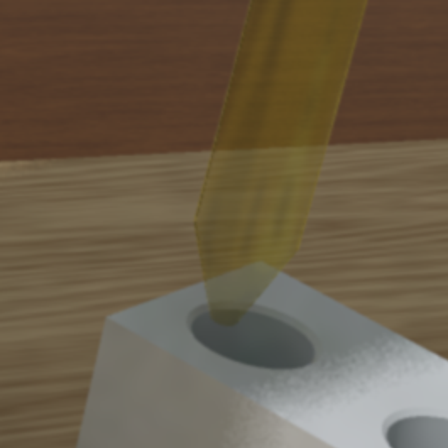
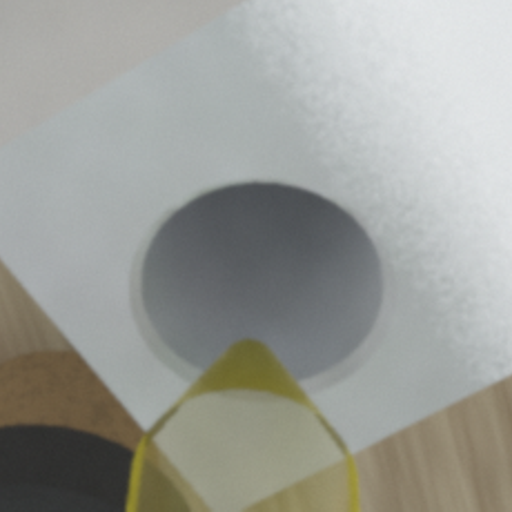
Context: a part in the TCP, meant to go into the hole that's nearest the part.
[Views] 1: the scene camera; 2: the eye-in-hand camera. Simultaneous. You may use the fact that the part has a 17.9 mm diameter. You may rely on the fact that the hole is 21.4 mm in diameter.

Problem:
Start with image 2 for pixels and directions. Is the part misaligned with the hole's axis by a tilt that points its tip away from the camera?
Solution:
Yes
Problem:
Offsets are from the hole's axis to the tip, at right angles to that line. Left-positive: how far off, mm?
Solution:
1.2 mm
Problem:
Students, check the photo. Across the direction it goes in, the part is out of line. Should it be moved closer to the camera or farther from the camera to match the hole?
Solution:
Closer
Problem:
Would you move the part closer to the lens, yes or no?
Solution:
Yes
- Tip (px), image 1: [223, 320]
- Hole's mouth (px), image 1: [254, 334]
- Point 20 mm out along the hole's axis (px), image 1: [281, 228]
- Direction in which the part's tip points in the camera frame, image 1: [-0.21, 0.89, 0.40]
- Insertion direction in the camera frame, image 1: [-0.19, 0.87, 0.44]
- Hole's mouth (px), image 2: [261, 293]
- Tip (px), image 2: [249, 360]
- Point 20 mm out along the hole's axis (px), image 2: [266, 449]
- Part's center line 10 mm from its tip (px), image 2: [246, 434]
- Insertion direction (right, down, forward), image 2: [0.06, -0.37, 0.93]
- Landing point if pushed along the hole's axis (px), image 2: [249, 346]
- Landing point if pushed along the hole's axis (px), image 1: [220, 329]
